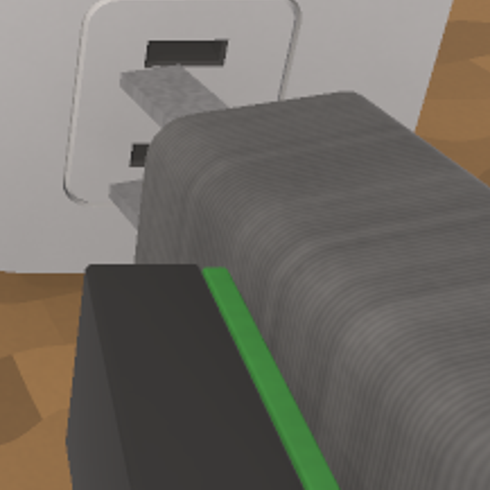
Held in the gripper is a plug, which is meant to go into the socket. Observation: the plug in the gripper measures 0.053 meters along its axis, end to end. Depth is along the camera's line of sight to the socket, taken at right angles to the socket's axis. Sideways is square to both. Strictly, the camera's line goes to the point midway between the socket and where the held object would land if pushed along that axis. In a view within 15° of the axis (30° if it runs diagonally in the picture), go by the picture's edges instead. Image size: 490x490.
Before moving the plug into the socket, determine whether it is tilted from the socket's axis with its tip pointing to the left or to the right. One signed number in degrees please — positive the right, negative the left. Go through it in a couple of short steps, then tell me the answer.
Tip at [141, 129]
30 mm back along its center line: [335, 327]
If it were straight, that would be at [237, 370]
The difference has a component of 107.6 px to the right
At about 13.43 px/mm, that's 107.6 / 13.43 = 8.0 mm
Its back end leans asin(8.0 / 30) = 15° that way, so its tip points to the left
Final answer: -15
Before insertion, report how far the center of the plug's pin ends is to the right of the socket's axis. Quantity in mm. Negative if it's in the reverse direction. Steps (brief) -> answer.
Tip at [141, 129], socket at [177, 105]
Gap along the axis ≈ 3.4 mm
Pushed straight in, it lands at [133, 109]
Its miss has a component of 41.9 px to the left
Scale that way ≈ 10.04 px/mm
Offset = 41.9 / 10.04 = 4.2 mm
Final answer: -4.2
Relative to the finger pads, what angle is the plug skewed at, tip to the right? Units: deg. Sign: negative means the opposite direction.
-14
